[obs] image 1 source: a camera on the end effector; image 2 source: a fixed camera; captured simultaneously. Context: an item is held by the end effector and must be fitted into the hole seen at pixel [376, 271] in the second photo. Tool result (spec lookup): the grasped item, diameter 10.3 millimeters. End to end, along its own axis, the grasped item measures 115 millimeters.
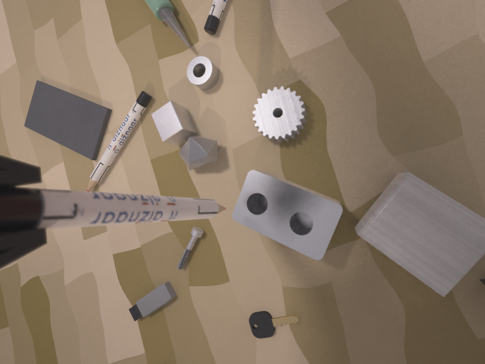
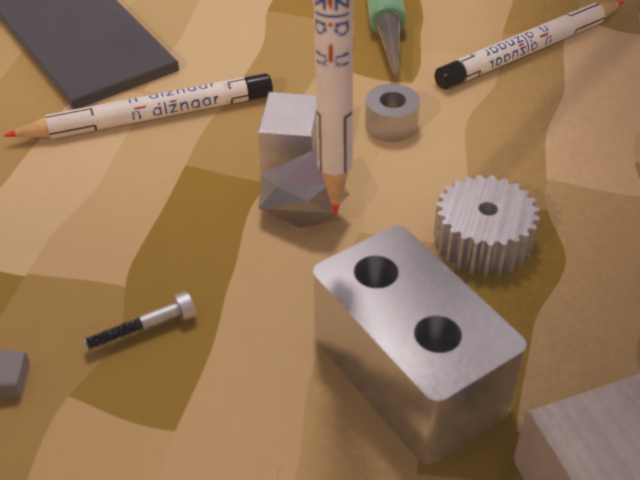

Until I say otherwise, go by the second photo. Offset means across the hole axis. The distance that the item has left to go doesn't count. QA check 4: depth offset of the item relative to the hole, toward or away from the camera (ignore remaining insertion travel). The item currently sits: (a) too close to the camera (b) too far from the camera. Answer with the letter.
b
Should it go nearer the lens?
Yes
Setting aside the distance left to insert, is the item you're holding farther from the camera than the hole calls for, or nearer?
Farther
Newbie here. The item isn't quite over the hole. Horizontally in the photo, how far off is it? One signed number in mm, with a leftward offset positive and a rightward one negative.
+13.1 mm
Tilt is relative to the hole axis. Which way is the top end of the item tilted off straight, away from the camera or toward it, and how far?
Away from the camera, 6 degrees
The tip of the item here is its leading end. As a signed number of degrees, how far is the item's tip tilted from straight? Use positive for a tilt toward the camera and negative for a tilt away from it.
+6°
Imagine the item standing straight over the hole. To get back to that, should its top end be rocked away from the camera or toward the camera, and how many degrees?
Toward the camera, 6 degrees.
